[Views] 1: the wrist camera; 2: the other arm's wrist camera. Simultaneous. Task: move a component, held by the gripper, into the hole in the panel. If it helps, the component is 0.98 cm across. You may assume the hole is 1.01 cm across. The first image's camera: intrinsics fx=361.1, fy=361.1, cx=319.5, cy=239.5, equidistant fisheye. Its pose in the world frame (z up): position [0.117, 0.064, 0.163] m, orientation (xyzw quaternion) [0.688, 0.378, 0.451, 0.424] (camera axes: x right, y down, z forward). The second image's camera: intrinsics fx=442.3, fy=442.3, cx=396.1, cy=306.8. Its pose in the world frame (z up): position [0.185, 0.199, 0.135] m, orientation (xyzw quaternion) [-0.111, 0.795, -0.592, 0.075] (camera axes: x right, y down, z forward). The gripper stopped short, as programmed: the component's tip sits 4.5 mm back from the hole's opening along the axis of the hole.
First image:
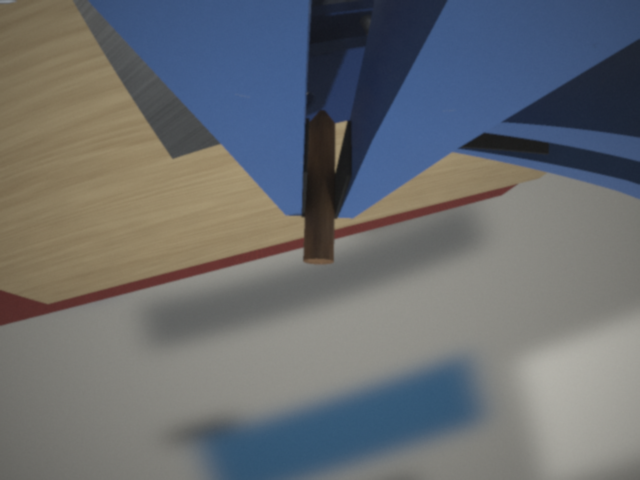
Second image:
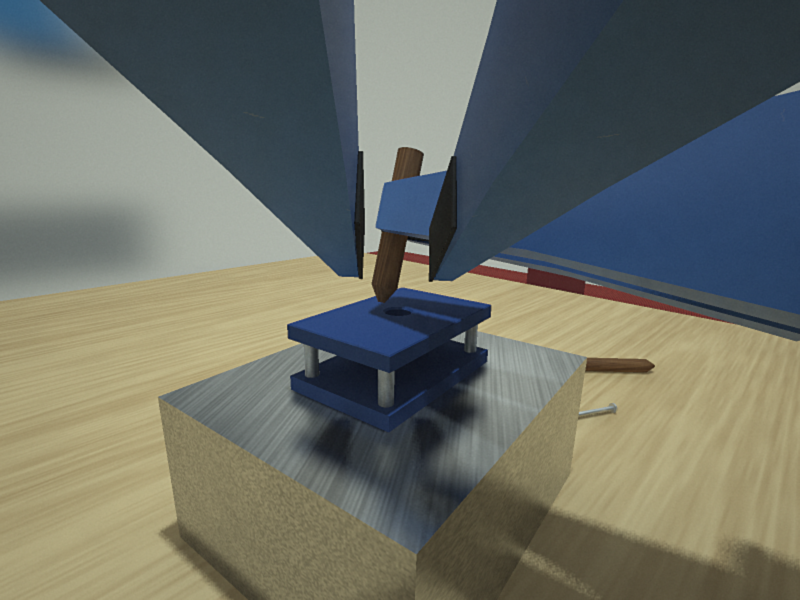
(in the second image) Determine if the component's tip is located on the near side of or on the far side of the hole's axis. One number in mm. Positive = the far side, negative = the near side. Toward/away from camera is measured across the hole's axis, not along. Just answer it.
-3.8
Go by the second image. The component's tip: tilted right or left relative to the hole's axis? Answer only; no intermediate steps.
left
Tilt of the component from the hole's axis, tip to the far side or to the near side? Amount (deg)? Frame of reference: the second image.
near side, 16°
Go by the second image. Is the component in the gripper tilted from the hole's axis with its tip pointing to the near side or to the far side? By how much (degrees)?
near side, 16°
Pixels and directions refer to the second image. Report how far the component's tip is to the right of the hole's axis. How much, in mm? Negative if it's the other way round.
-6.3
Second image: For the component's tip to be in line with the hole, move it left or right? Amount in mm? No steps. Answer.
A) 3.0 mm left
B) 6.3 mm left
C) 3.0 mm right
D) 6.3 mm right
D
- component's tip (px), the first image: (322, 111)
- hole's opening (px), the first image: (301, 102)
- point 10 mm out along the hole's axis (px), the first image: (309, 123)
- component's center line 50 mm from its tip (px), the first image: (318, 243)
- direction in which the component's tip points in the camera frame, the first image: [0.02, -0.97, 0.24]
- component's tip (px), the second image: (381, 302)
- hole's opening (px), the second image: (398, 311)
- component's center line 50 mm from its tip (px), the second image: (407, 167)
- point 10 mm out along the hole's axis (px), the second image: (398, 285)
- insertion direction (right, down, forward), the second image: [-0.01, 0.96, 0.29]
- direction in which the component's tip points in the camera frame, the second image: [-0.19, 0.98, 0.02]
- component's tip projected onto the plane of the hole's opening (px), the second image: (381, 314)
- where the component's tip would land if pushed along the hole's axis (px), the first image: (318, 102)
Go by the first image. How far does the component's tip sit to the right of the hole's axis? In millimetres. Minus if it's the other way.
+6.0
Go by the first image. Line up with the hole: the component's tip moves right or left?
left
